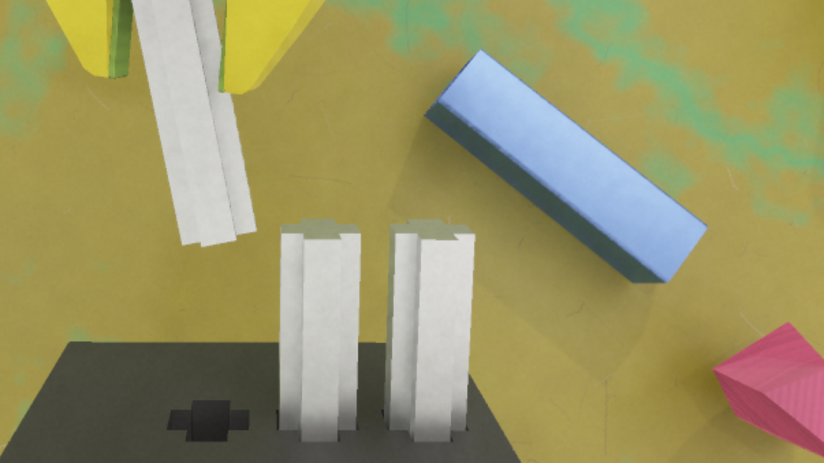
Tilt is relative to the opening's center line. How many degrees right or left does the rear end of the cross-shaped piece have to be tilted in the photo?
10.8° right.
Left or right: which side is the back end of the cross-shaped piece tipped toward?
Left
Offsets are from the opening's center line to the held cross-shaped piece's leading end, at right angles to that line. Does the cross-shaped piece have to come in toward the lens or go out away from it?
in
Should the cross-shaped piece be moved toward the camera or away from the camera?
toward the camera
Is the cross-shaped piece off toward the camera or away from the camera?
away from the camera
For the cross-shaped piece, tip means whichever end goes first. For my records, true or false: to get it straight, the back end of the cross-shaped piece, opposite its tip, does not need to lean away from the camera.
True
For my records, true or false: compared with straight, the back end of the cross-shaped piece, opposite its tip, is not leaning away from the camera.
False
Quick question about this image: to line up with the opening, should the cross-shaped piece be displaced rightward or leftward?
It should be displaced leftward.
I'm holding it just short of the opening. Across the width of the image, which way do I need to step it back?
To the left.
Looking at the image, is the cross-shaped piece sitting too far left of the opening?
No
